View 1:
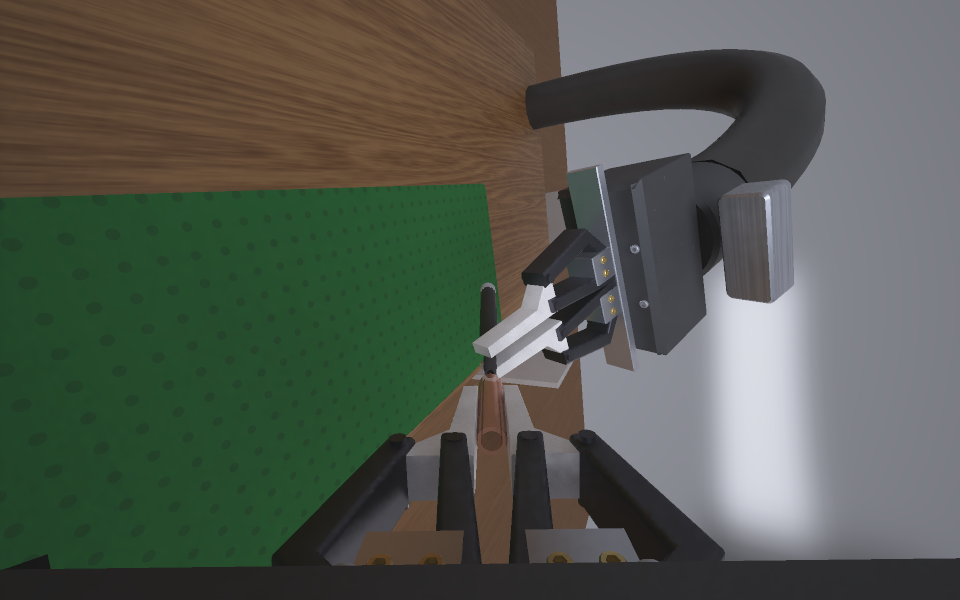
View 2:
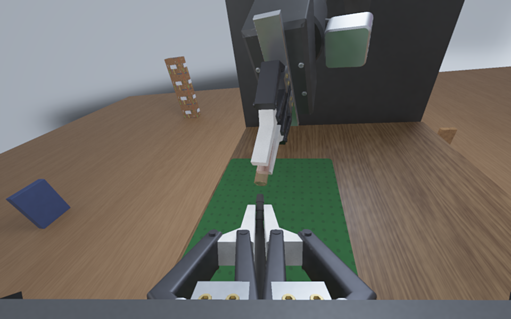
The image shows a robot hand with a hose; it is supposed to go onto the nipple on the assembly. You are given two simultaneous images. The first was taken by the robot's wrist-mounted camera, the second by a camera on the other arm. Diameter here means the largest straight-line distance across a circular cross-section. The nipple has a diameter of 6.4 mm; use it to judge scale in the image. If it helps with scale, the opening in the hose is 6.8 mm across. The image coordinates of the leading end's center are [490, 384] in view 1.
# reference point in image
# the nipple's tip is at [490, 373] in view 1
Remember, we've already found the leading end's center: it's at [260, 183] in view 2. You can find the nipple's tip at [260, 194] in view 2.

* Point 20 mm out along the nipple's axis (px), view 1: [491, 399]
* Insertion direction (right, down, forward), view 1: [0.01, -0.33, 0.94]
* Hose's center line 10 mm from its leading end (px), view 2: [262, 172]
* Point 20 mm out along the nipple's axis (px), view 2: [260, 171]
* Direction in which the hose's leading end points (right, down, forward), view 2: [-0.17, 0.87, -0.47]
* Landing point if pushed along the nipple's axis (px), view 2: [260, 194]
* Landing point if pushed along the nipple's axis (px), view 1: [490, 373]

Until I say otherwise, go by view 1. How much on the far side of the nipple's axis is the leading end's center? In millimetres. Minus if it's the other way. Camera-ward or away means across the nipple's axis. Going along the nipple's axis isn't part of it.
0

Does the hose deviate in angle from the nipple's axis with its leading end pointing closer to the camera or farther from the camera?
Farther

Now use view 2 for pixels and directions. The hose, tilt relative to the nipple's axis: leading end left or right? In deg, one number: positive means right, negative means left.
-8
